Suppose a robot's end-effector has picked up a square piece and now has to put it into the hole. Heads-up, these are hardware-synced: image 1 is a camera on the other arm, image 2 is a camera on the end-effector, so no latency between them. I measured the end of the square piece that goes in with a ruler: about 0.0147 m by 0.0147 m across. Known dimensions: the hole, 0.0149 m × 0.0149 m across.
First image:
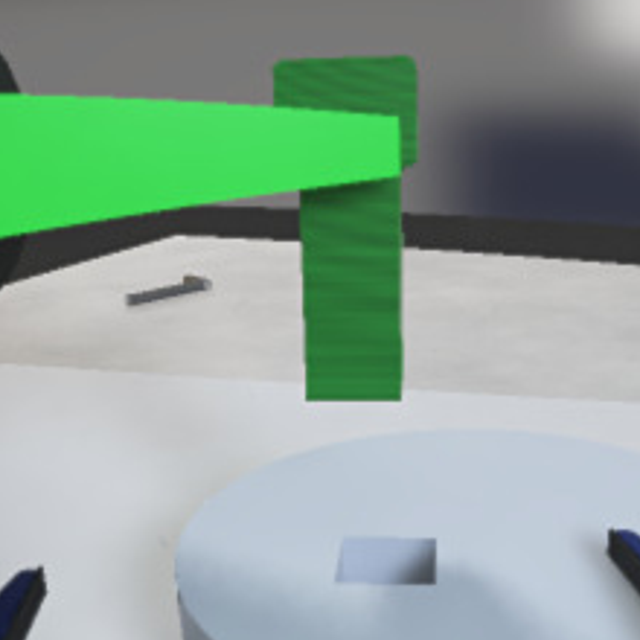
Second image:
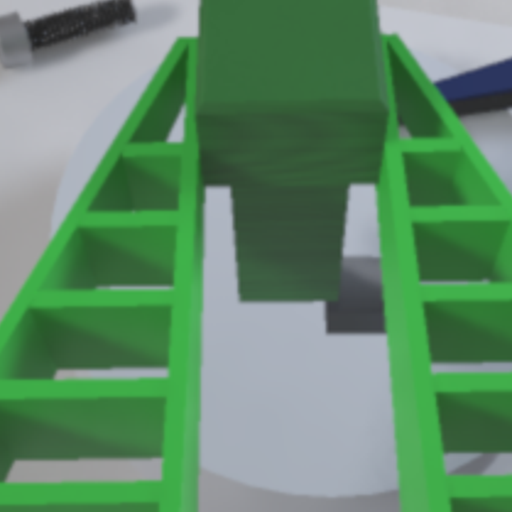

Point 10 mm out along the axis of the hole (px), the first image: (386, 501)
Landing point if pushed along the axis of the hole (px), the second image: (277, 321)
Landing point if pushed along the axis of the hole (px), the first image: (359, 514)
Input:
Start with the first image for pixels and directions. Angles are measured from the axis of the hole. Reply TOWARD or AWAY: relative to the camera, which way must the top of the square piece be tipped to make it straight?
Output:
TOWARD
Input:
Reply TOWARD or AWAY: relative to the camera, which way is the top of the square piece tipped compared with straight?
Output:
AWAY
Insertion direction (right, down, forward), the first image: [0.03, 0.96, 0.28]
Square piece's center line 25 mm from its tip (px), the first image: (353, 233)
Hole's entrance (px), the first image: (387, 559)
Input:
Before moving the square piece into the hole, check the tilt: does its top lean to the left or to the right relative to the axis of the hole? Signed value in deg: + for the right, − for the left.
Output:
0
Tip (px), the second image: (287, 258)
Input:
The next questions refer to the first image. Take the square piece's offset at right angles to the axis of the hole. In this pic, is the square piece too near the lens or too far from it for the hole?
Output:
Too far
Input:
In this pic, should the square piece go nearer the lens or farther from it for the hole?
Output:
Nearer
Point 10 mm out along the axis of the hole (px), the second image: (374, 267)
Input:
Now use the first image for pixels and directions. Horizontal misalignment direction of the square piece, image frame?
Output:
left
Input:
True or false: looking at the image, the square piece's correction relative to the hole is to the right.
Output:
True
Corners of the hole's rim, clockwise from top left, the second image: (321, 255), (404, 257), (413, 335), (325, 334)
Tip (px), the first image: (357, 388)
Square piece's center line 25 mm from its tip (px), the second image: (288, 167)
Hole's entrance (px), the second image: (366, 294)
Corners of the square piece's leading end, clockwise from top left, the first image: (317, 377), (403, 377), (401, 401), (305, 401)
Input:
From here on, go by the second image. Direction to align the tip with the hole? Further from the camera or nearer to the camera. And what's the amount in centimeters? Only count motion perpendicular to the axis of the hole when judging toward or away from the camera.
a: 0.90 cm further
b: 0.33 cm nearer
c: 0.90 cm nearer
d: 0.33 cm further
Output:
a
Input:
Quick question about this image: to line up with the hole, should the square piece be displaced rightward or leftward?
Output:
It should be displaced rightward.
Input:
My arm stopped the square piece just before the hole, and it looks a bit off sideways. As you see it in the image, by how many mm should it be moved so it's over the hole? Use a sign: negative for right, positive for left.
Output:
-13.8 mm
